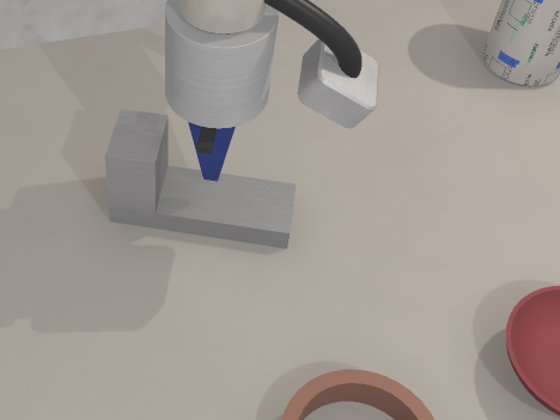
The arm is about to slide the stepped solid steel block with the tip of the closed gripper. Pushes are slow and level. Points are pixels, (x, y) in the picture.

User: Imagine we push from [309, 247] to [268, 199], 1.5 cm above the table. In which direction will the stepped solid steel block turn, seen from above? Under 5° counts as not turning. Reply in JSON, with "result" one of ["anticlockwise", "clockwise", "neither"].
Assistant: {"result": "anticlockwise"}
